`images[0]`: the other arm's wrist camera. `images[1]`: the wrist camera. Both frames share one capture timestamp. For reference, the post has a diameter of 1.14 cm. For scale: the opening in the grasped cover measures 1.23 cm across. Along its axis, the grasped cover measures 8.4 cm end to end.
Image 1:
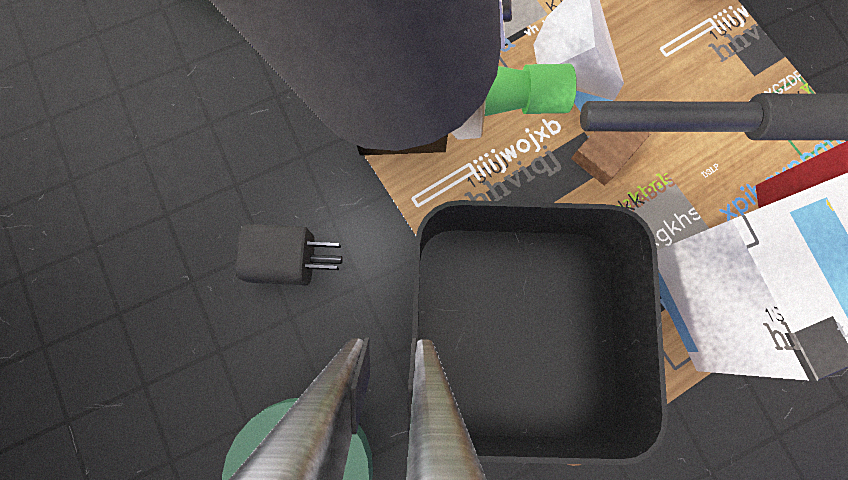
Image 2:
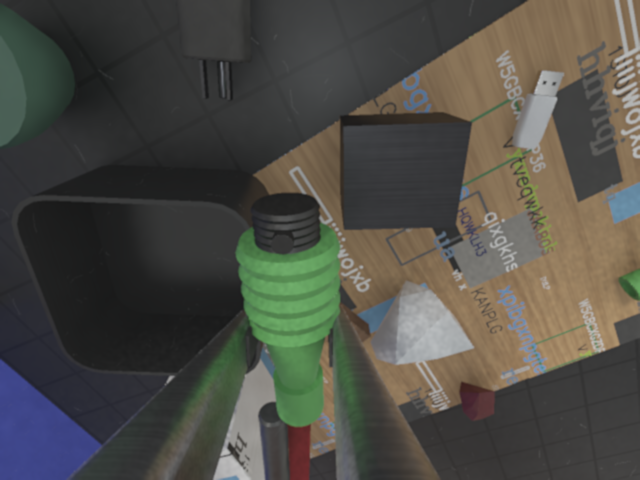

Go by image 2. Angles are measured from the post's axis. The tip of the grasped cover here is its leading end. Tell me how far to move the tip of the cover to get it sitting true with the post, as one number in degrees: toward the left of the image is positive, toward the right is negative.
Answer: 2°

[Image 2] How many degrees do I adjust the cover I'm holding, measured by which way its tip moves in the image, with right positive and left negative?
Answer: -2°

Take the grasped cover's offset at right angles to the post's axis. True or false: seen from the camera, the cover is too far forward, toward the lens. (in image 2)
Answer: True

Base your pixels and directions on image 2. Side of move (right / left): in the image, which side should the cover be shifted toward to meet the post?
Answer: Left

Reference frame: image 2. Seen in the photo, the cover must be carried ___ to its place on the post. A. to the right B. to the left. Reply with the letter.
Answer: B
